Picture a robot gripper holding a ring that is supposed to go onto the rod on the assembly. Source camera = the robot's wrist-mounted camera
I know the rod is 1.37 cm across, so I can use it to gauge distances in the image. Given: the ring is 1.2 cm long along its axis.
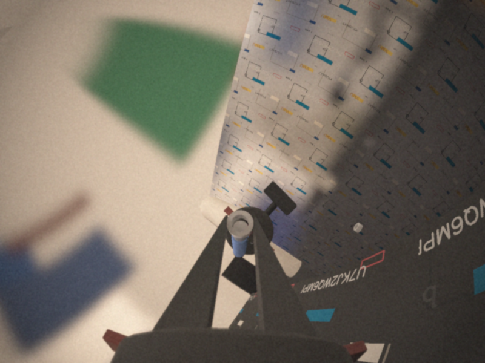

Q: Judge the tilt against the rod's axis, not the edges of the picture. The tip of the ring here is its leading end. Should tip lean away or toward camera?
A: toward
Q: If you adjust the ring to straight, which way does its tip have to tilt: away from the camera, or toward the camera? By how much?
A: Toward the camera, 8 degrees
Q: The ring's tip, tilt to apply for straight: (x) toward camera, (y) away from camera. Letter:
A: x
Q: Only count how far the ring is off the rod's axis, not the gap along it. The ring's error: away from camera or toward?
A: Toward the camera.
